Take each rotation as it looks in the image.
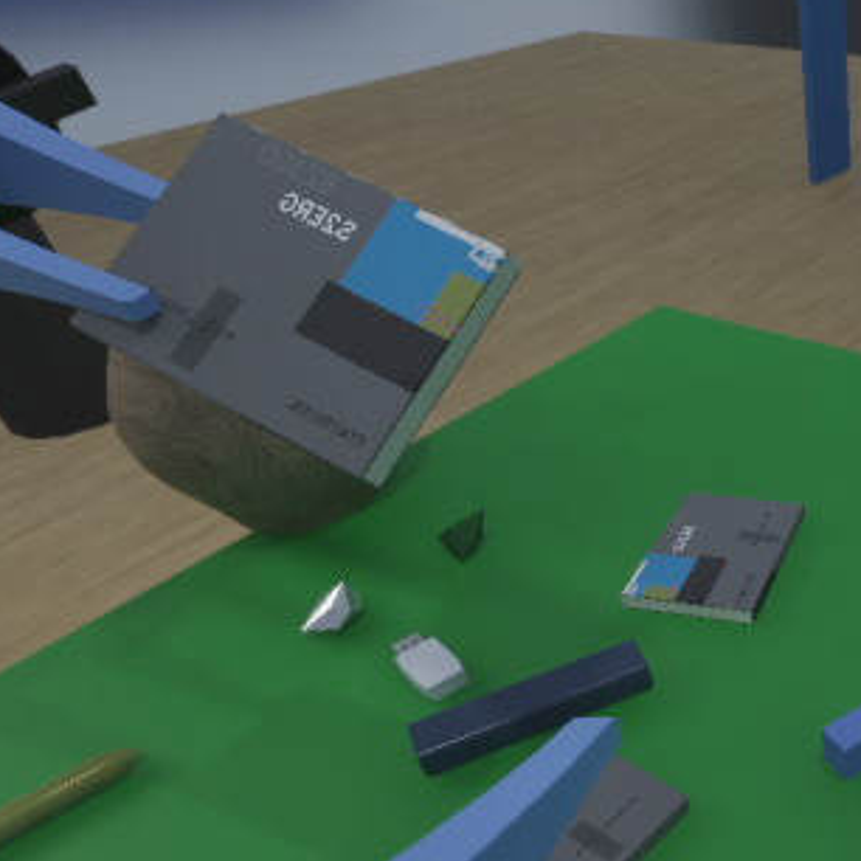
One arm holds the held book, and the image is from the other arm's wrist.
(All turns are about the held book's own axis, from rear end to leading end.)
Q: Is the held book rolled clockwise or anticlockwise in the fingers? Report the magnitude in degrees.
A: 28° anticlockwise
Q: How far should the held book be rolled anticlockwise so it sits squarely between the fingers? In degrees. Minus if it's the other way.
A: -28
